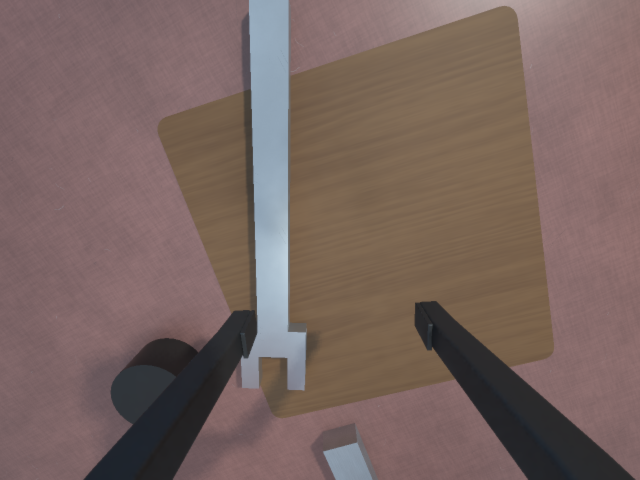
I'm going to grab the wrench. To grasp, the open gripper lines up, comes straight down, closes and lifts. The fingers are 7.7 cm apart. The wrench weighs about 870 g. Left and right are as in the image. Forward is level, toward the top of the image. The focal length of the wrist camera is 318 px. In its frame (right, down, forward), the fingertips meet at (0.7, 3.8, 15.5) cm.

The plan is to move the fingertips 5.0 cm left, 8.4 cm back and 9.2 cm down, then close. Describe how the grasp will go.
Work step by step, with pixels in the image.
Open fingertips: (226, 352) and (317, 348)
Their height above the table: 0.7 cm
Way in: clear.
The fingers overlap it by 0.7 cm from their tips.
Width at the pads: 5.3 cm
Once gripped, the pads press on it about 5° from head-on.
Weight: about 870 g
Center of mass: (273, 237), 9.9 cm horizontally from the middle of where it's gripped
That's more twist than the pads can resist.
Answer: It swings in the fingers, since they grip too far from its center of mass.

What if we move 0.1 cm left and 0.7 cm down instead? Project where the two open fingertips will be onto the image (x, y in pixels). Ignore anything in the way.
(256, 314) and (408, 307)

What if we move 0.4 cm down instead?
(258, 317) and (412, 309)

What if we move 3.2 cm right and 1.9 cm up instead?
(321, 345) and (503, 337)

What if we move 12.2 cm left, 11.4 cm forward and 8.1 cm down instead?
(85, 96) and (202, 88)

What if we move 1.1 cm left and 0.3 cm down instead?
(235, 317) and (390, 310)

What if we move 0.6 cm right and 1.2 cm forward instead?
(267, 298) and (429, 290)
